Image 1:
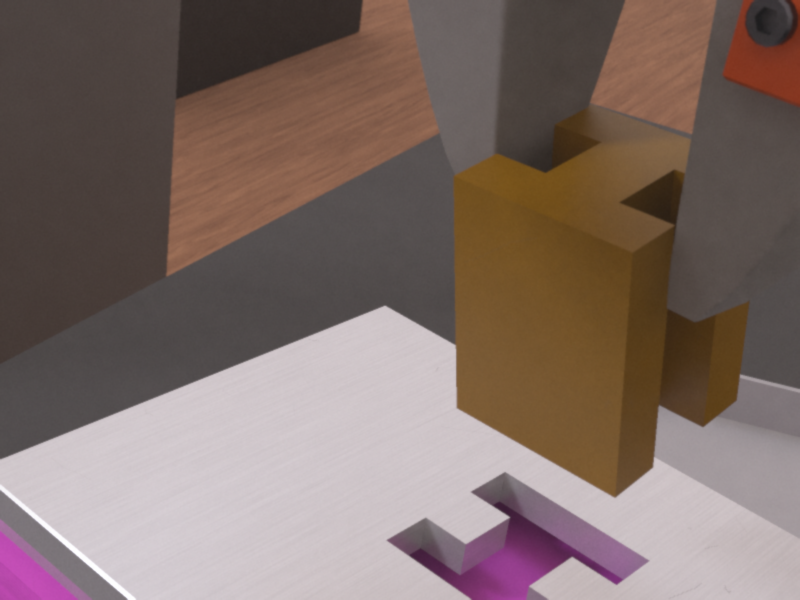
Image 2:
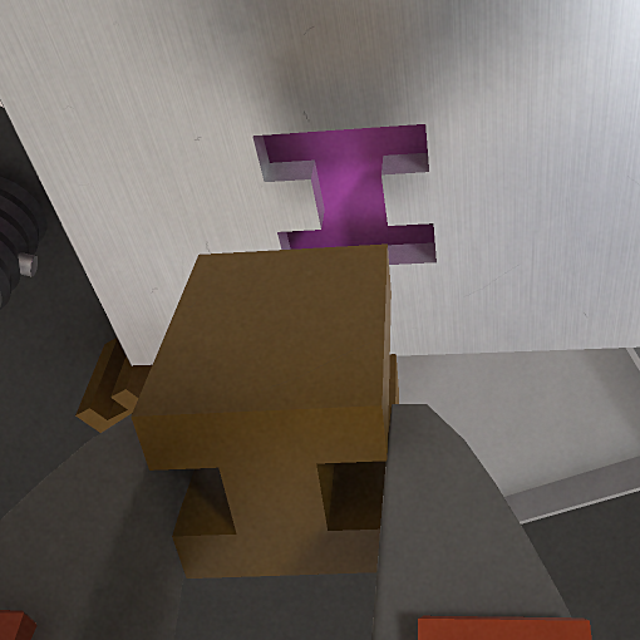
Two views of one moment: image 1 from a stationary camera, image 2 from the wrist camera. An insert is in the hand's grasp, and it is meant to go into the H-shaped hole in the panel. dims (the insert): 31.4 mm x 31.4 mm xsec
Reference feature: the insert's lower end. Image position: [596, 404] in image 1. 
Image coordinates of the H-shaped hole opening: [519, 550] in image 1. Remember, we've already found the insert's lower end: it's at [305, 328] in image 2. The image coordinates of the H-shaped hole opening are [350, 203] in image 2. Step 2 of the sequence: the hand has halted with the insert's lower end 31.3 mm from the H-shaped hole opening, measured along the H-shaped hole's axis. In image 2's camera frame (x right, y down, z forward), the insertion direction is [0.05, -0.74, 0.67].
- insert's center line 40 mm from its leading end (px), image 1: [609, 181]
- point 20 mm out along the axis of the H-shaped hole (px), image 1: [539, 453]
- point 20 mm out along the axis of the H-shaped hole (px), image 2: [340, 268]
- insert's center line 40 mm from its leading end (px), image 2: [276, 491]
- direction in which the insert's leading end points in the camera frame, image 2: [0.02, -0.61, 0.79]
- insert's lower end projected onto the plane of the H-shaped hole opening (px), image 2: [323, 221]
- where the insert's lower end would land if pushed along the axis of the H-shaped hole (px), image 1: [560, 559]
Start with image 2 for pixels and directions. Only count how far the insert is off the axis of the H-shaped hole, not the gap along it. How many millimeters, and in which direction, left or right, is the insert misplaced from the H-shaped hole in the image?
5 mm, left
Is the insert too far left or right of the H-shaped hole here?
left
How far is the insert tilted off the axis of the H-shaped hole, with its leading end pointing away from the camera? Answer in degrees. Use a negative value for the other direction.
10
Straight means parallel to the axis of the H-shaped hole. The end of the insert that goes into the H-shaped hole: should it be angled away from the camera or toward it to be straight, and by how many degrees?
Toward the camera, 10°
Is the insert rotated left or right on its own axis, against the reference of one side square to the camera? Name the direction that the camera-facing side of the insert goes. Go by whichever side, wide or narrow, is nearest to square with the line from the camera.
left
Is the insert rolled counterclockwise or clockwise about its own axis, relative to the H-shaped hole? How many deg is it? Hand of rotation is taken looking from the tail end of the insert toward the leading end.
clockwise, 2 degrees
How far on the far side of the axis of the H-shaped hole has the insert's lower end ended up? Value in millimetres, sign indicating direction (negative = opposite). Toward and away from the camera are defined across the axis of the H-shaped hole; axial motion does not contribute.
5
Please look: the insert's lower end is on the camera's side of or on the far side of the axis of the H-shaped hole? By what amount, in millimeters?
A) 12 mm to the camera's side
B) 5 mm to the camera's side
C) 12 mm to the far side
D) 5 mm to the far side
D
